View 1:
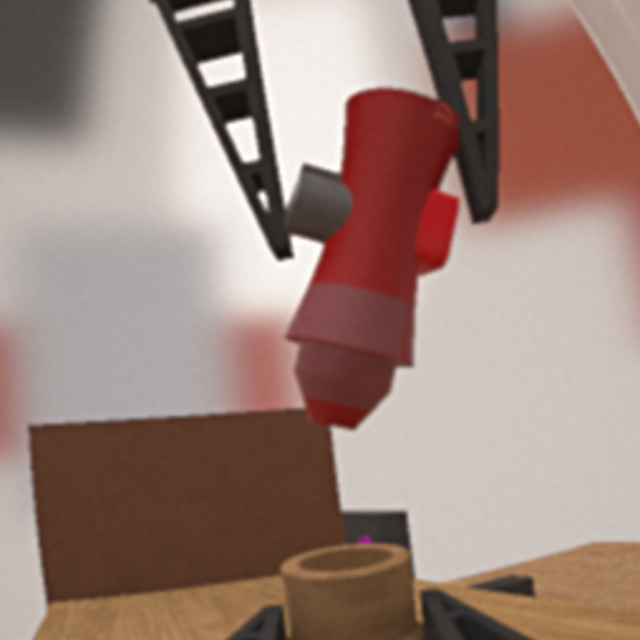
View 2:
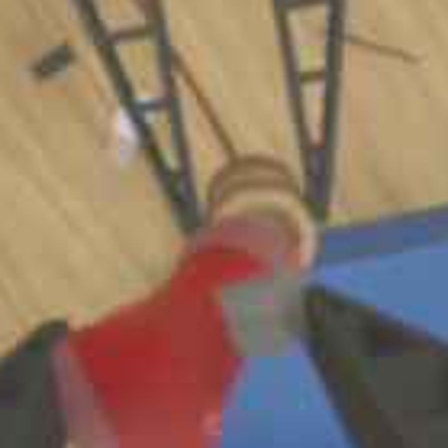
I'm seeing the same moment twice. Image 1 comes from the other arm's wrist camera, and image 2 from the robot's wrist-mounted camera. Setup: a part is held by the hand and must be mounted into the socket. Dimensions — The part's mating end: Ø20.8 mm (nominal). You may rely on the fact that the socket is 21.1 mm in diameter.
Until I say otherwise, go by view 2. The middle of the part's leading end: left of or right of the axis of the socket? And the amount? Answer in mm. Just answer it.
Left, 0.4 mm

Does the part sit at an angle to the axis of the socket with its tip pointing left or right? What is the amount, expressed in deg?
Right, 19°

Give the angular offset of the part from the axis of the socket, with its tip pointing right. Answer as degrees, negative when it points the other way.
+19

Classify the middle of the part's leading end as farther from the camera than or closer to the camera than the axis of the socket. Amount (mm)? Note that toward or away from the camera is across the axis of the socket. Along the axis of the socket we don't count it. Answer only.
Closer, 5.4 mm
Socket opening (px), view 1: [345, 559]
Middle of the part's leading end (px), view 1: [332, 425]
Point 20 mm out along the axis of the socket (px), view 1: [334, 469]
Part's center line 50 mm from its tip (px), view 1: [385, 199]
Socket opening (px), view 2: [261, 242]
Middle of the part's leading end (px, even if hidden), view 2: [262, 256]
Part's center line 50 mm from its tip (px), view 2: [179, 351]
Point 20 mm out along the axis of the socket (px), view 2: [265, 265]
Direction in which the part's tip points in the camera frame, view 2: [0.35, -0.06, 0.93]
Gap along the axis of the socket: 29.5 mm
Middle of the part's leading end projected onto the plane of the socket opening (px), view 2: [256, 223]
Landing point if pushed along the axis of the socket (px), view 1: [348, 564]

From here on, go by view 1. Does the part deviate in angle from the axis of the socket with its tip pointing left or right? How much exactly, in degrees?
Left, 19°
